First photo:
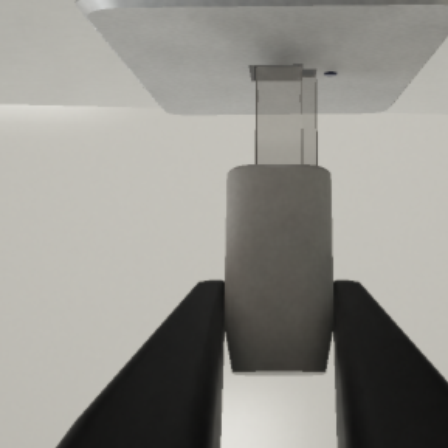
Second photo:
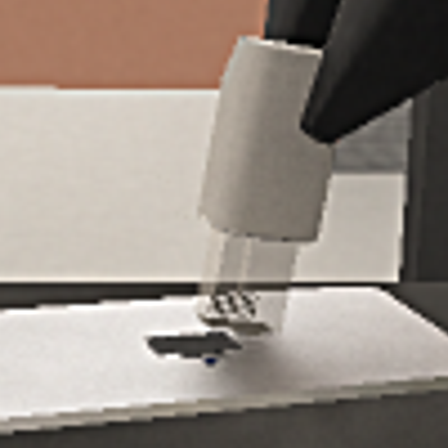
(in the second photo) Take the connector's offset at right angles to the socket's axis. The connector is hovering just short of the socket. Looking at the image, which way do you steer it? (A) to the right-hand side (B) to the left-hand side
B
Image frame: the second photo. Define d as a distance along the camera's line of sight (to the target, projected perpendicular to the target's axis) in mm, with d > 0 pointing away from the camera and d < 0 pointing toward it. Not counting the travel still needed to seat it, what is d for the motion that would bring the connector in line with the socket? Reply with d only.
-1.8
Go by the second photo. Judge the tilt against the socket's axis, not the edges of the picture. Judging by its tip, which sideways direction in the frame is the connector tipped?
Left
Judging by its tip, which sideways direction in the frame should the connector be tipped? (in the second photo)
Right
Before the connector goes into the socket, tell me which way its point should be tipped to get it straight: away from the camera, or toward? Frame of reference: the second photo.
Away
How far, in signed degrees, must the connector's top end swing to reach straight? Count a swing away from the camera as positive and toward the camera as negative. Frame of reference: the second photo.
-4°
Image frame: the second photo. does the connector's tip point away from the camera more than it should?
no
